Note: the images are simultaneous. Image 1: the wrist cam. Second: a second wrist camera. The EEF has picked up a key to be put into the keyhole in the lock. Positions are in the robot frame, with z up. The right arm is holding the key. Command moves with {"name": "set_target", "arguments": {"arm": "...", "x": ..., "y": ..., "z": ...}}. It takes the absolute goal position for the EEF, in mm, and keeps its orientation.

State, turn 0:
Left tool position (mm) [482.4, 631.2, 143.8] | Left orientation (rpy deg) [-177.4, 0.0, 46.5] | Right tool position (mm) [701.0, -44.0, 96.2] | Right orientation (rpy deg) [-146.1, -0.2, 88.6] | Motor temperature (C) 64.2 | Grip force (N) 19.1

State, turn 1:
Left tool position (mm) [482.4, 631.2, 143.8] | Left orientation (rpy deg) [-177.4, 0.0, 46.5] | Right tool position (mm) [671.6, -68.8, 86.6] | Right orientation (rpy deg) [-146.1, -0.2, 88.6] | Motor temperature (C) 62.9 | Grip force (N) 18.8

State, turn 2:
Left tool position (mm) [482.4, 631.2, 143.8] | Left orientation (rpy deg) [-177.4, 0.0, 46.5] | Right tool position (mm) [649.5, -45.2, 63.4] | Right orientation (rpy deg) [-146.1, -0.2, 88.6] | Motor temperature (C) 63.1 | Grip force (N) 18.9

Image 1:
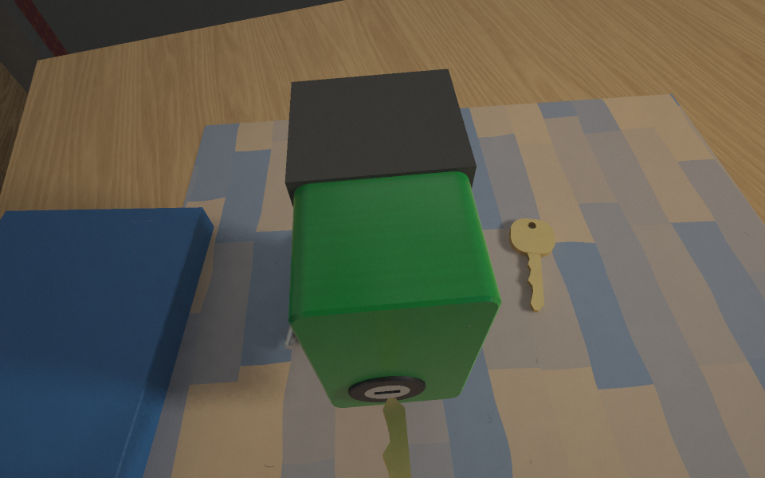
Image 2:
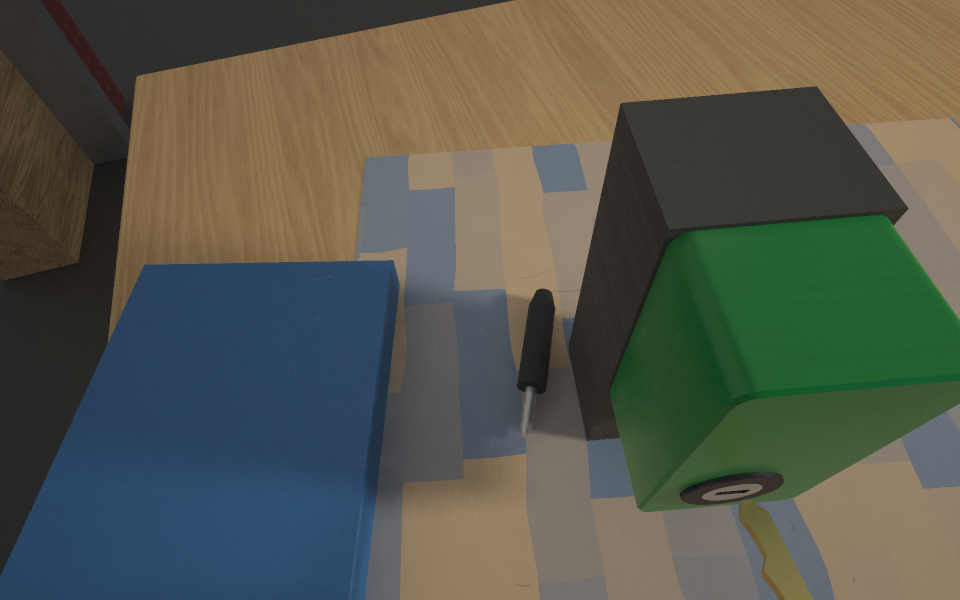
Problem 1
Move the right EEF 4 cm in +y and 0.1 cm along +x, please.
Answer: {"name": "set_target", "arguments": {"arm": "right", "x": 650.5, "y": -5.2, "z": 63.4}}
